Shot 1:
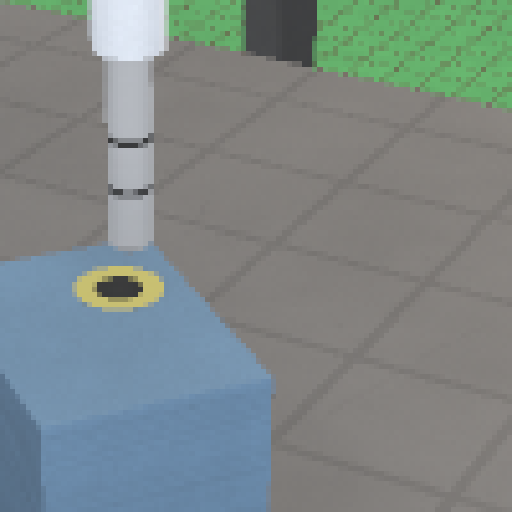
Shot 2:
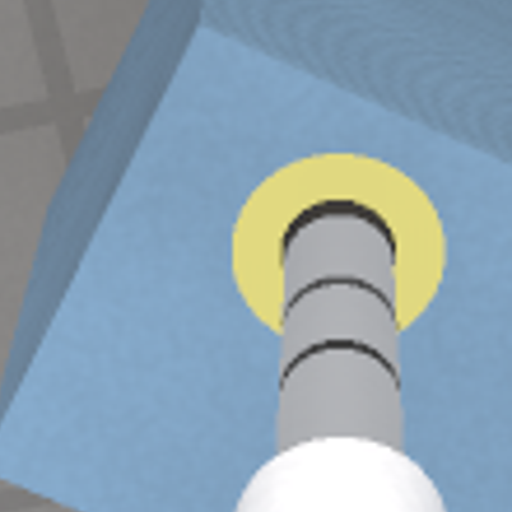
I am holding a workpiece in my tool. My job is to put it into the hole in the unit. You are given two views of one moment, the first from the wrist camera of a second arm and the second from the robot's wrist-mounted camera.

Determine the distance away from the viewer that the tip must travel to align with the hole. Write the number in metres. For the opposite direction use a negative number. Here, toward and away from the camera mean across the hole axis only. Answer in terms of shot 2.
+0.0024
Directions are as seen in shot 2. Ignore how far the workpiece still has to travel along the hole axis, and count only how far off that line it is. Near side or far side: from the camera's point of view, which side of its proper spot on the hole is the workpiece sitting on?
Near side
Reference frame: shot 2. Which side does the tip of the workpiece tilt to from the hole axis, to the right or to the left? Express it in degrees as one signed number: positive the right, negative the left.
0
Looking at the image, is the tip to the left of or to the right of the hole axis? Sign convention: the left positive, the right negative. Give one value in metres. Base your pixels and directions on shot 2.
0.0000
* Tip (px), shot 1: [130, 245]
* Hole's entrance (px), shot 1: [119, 288]
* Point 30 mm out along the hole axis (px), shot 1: [116, 93]
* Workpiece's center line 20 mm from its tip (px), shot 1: [129, 115]
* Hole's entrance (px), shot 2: [338, 252]
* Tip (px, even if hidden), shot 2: [339, 258]
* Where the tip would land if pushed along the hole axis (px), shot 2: [338, 216]
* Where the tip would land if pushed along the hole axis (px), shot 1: [130, 282]
